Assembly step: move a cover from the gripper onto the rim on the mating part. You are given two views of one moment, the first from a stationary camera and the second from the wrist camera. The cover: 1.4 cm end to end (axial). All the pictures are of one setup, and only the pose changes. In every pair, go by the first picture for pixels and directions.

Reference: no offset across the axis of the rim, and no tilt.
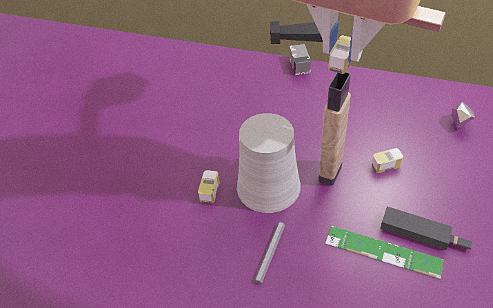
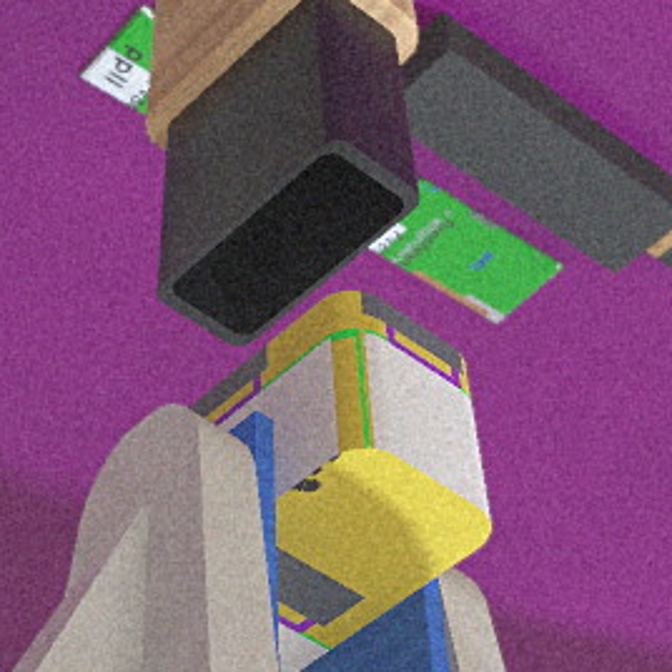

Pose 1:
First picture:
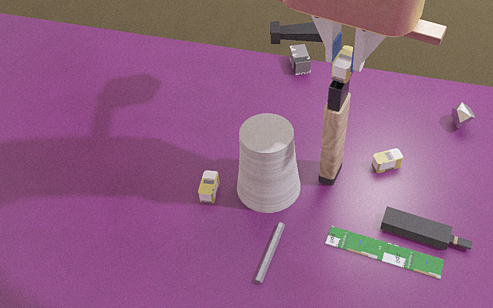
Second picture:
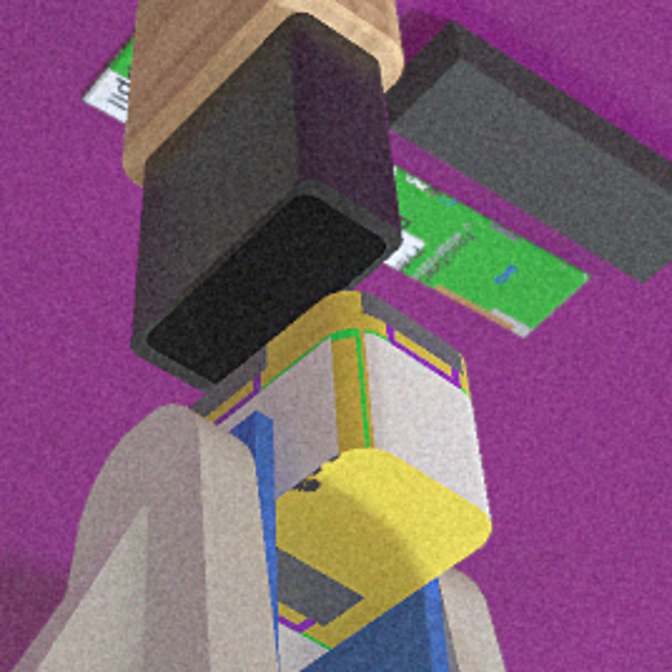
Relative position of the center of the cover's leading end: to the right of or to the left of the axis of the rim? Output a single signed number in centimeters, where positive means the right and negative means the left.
0.3
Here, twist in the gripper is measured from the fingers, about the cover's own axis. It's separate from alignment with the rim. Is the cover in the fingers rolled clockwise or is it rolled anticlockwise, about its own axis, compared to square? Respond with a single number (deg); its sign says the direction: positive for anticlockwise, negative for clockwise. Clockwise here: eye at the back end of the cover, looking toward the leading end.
0
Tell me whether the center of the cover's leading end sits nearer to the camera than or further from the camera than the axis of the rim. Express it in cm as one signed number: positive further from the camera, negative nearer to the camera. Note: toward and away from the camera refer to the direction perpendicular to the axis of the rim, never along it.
-0.1
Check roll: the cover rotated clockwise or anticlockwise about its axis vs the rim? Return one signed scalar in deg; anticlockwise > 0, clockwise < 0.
-3
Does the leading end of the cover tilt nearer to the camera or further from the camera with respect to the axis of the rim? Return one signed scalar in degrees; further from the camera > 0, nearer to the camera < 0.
0
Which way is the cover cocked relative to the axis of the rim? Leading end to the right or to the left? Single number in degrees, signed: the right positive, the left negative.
0
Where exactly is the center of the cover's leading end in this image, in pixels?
[344, 71]
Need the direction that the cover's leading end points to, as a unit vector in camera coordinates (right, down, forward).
[-0.02, 0.67, 0.74]

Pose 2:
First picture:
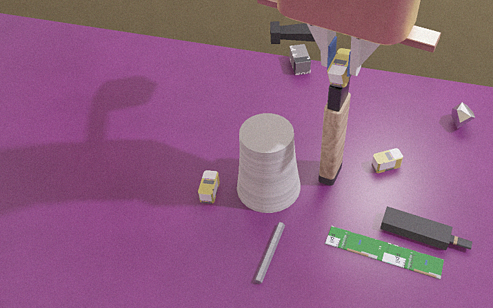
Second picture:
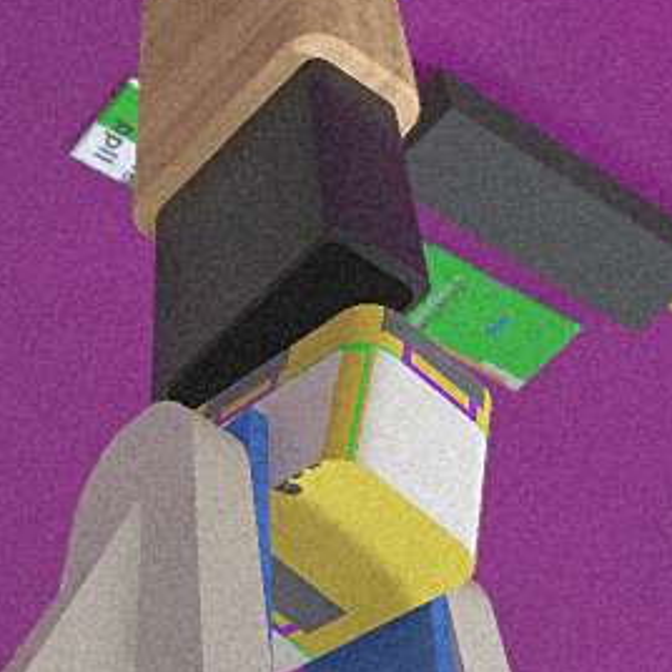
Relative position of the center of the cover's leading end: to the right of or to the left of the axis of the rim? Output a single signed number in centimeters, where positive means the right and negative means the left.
0.2
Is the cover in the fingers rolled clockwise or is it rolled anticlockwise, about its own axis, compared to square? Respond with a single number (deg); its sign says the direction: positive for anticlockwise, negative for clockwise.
1
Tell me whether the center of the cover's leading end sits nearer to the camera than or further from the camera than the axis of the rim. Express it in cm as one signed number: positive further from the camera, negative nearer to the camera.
0.0
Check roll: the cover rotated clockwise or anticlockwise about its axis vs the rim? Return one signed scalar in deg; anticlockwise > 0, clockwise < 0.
-2
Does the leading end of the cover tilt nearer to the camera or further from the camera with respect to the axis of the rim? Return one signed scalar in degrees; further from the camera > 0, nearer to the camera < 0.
7
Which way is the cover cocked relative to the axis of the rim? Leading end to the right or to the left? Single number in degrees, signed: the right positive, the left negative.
12
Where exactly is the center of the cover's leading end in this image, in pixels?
[343, 74]
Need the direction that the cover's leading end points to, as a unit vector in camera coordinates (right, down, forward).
[0.21, 0.58, 0.79]

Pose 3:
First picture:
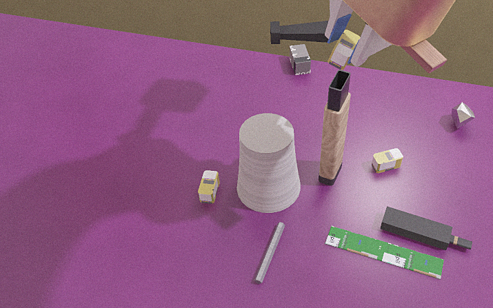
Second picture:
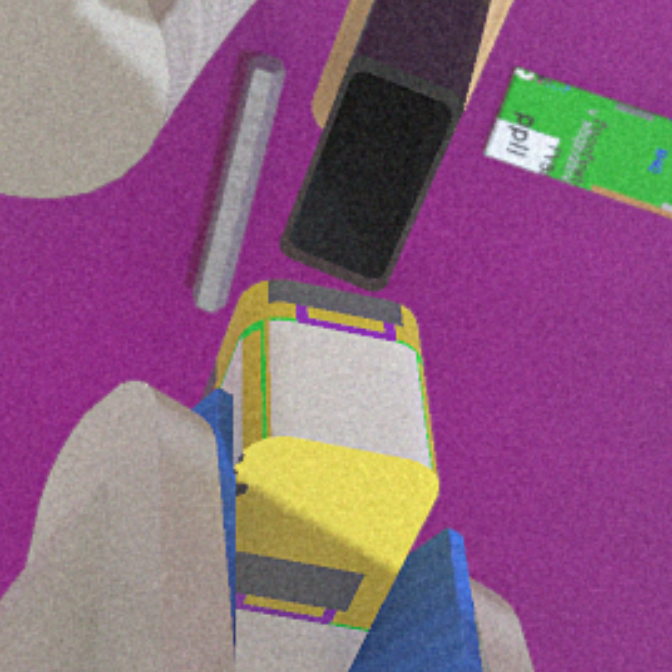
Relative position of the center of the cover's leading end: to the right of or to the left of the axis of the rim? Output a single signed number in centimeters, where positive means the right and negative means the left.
-0.1
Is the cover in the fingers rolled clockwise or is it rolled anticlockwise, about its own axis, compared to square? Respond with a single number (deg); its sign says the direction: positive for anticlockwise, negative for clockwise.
26
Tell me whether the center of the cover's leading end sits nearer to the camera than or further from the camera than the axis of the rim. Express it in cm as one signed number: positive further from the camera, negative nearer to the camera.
-0.4
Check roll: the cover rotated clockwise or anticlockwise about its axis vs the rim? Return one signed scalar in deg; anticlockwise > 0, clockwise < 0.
0
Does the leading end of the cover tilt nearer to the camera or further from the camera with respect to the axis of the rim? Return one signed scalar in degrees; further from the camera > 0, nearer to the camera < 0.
5
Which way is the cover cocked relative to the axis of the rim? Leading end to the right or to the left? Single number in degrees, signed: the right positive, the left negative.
-15
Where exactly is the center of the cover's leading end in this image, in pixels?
[340, 56]
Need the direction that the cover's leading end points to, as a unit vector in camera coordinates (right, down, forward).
[-0.27, 0.56, 0.78]

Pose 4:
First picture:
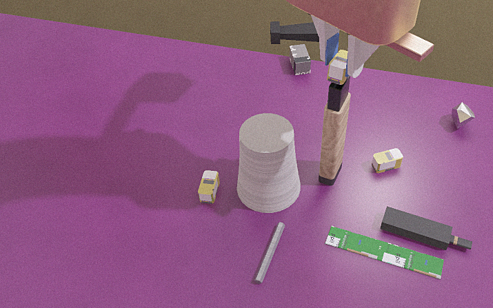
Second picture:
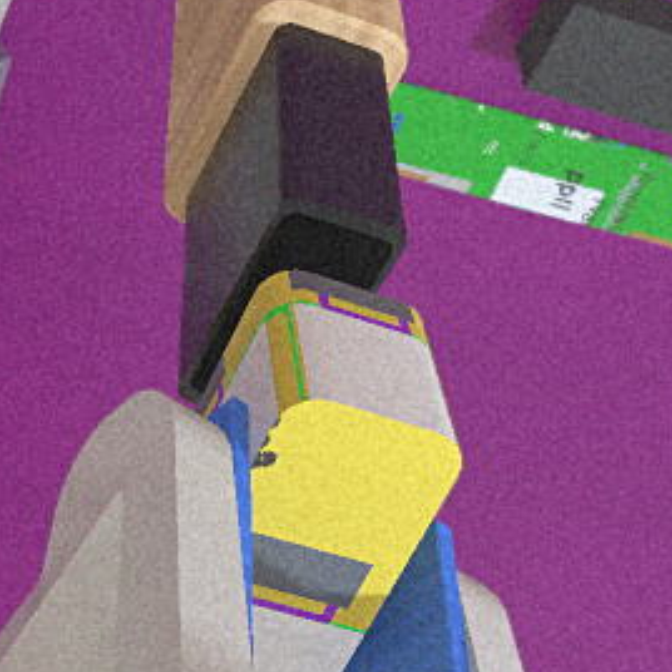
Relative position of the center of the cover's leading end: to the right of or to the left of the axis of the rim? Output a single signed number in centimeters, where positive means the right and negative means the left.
0.0
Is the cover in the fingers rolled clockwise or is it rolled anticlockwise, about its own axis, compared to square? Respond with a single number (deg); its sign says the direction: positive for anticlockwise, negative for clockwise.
17
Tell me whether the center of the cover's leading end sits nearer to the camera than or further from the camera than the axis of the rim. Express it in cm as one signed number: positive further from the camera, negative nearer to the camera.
-0.3
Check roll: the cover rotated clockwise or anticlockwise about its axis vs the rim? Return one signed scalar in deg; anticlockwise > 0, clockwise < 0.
-1
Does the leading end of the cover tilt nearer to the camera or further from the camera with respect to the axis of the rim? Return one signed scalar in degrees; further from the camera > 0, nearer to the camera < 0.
-9
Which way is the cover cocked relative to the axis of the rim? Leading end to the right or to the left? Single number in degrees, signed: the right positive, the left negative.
-4
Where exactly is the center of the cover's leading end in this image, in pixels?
[339, 74]
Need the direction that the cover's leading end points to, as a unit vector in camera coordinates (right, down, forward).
[-0.10, 0.77, 0.63]
